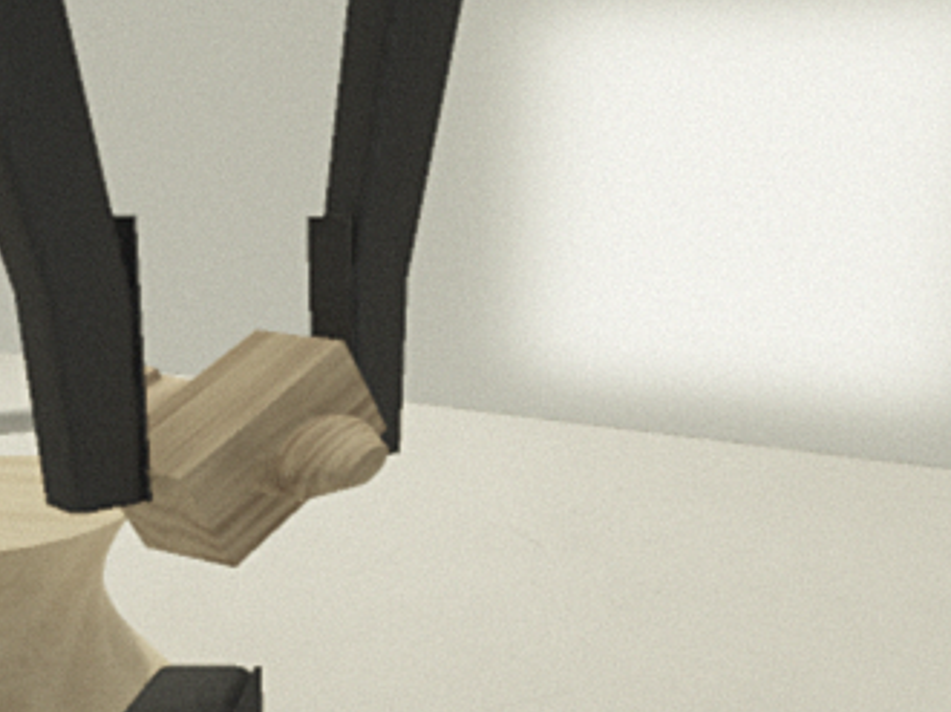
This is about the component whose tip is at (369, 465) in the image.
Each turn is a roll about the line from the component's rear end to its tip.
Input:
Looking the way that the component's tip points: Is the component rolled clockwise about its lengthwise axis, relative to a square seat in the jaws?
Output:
Yes
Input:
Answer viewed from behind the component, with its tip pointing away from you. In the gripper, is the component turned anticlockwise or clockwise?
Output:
Clockwise
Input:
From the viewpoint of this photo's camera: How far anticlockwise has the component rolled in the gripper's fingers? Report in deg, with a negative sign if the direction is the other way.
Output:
29.0
